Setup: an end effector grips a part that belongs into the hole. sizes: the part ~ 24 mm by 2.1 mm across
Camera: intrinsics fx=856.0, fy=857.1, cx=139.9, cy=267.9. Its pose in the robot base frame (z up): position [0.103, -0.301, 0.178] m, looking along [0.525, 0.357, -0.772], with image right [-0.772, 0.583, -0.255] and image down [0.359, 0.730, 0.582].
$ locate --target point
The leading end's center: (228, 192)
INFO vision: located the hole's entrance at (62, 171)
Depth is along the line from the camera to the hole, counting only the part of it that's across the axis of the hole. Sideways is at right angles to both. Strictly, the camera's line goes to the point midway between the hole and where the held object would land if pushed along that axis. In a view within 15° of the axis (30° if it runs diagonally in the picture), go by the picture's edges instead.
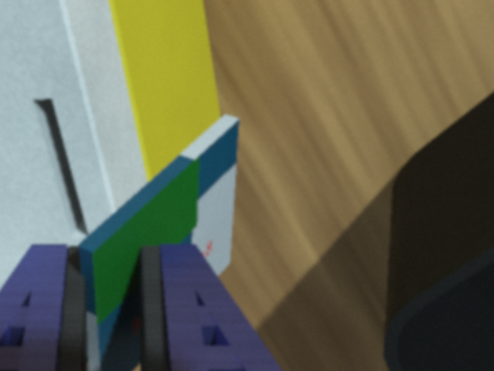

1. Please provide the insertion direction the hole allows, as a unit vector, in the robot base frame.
[0.00, 0.00, -1.00]
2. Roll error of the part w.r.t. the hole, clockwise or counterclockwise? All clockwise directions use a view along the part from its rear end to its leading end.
clockwise
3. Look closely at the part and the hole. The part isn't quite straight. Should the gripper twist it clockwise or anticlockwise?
anticlockwise
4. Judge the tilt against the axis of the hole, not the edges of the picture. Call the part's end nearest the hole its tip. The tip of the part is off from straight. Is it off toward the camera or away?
toward
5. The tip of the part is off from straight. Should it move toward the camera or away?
away
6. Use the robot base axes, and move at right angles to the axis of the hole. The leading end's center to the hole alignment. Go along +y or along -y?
-y
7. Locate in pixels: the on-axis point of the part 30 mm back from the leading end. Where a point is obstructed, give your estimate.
(101, 320)
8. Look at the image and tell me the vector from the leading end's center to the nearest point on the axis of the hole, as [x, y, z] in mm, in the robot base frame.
[26.7, -11.3, 0.0]
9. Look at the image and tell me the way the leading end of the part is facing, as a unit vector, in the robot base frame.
[-0.29, 0.15, -0.95]
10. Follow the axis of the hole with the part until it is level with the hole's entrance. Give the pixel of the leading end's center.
(241, 154)
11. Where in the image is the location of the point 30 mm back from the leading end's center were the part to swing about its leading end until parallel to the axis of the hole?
(180, 332)
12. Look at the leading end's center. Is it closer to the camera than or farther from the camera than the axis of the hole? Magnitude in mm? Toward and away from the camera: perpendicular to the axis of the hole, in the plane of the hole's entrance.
closer, 18 mm
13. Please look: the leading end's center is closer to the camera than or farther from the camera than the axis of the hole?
closer
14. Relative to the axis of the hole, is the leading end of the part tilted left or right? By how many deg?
right, 16°
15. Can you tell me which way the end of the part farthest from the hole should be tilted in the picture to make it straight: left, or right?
Right
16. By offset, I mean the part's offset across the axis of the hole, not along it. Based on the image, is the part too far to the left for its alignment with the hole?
No
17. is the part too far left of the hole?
no
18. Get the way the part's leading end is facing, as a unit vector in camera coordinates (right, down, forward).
[0.55, -0.55, 0.63]
